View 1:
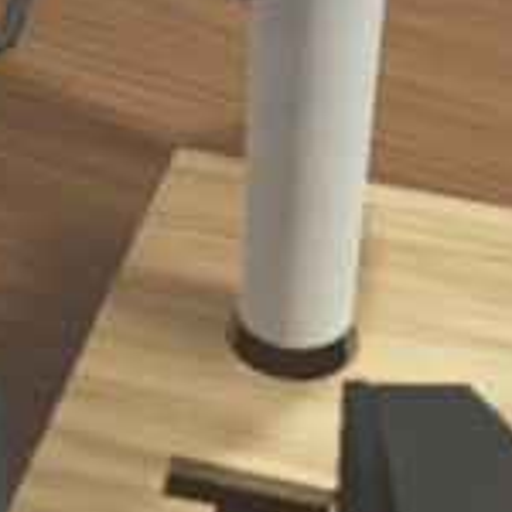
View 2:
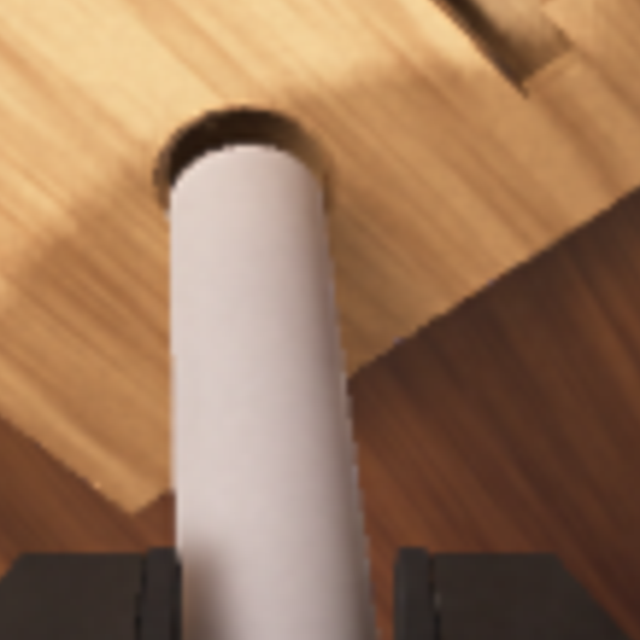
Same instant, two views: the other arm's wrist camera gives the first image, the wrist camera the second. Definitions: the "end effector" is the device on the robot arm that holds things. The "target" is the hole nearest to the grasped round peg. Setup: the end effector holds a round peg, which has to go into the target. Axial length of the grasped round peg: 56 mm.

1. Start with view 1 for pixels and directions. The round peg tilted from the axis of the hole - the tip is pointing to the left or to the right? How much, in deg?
2.3° right
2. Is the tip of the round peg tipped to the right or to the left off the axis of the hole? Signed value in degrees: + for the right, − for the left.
2.3
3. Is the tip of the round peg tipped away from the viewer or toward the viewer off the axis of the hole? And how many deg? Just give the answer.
2.5° away
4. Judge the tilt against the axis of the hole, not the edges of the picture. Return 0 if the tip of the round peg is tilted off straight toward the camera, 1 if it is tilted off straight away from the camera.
1
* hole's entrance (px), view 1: (292, 336)
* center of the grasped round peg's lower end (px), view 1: (294, 317)
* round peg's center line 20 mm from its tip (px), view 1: (308, 134)
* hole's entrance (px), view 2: (246, 182)
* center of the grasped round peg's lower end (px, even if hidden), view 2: (245, 201)
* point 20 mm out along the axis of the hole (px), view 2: (240, 376)
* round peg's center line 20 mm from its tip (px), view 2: (260, 399)
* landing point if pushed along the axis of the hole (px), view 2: (246, 182)
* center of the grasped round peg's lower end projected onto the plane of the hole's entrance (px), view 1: (292, 336)
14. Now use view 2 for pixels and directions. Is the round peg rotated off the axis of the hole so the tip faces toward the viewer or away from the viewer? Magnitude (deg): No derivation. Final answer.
0.4° away
